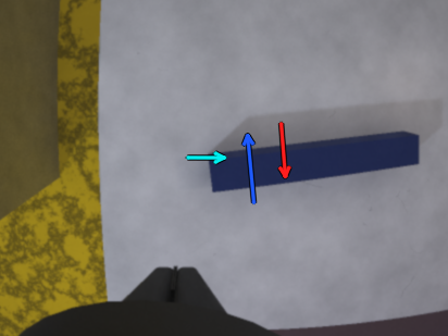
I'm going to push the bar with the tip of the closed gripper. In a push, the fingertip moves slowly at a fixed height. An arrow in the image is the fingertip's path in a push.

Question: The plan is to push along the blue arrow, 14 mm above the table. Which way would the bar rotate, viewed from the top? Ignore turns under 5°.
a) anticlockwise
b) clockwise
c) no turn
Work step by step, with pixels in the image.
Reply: The push goes from (253, 202) to (247, 135).
In the image, it goes mostly up.
The center of mass is at (318, 159).
The push's line passes left of the center of mass.
Pushing up, left of the center of mass, turns it clockwise.
Answer: b
